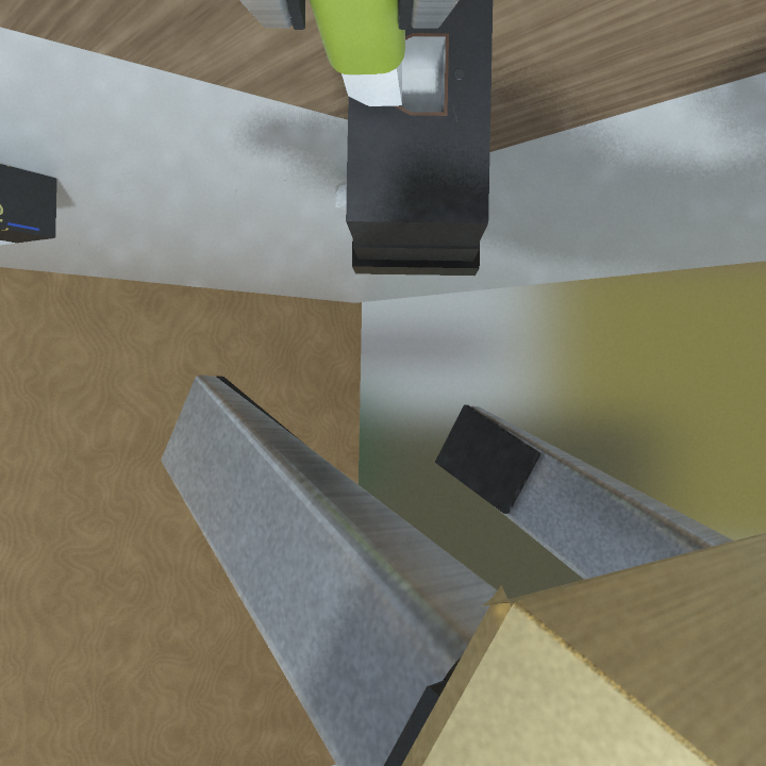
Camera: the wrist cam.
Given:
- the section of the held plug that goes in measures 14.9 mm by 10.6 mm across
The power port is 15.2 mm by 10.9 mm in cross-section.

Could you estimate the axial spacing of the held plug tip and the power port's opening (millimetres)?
3 mm
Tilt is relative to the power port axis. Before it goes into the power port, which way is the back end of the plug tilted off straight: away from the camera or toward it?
The back end is tilted 3.9° away from the camera.
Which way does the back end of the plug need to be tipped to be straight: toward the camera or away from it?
The back end needs to be tipped toward the camera.
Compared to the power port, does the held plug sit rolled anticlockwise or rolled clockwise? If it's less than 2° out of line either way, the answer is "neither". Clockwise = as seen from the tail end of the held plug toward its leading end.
neither
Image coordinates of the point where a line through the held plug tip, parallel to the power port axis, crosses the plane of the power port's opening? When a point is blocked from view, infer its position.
[375, 75]
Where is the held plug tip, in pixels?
[375, 70]
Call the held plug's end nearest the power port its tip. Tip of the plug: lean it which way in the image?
Left
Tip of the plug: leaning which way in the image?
Right
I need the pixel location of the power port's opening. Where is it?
[417, 74]
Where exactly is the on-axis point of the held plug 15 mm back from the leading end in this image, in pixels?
[367, 32]
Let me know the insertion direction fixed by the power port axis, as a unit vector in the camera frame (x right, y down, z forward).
[0.03, 0.00, 1.00]
